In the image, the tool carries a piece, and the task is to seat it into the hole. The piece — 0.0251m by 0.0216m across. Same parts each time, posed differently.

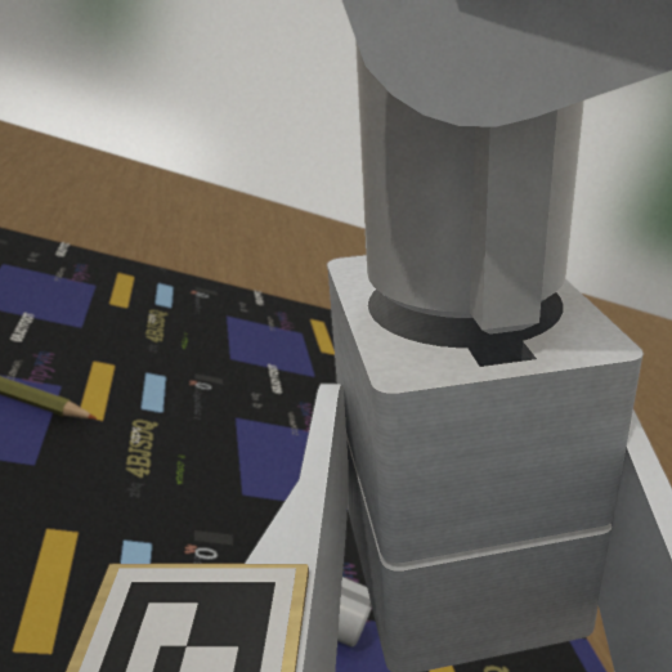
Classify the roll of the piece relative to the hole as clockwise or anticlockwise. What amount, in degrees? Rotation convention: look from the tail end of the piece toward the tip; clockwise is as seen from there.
0 deg
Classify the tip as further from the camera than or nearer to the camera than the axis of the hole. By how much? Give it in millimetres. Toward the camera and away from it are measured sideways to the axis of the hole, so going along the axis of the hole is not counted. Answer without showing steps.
0.0 mm
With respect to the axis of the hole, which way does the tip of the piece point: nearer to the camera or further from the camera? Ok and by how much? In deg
0 deg
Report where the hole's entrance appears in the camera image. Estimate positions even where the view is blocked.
(464, 301)
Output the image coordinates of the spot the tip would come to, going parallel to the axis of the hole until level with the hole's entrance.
(464, 301)

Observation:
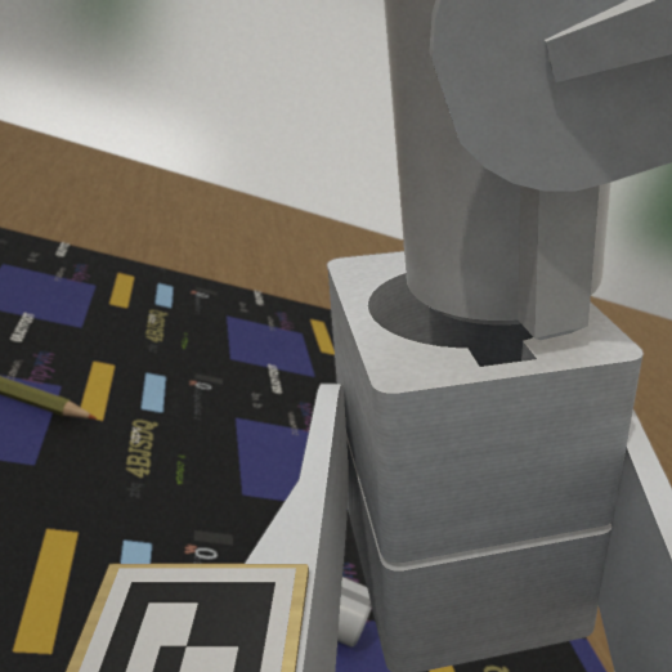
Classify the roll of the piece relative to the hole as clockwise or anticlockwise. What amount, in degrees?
anticlockwise, 4 deg
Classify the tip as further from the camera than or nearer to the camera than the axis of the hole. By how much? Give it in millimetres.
further, 1.8 mm
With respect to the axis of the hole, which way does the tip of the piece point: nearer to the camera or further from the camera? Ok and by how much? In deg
further, 3 deg
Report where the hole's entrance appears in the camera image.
(464, 301)
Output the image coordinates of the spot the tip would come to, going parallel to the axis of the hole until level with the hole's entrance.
(501, 296)
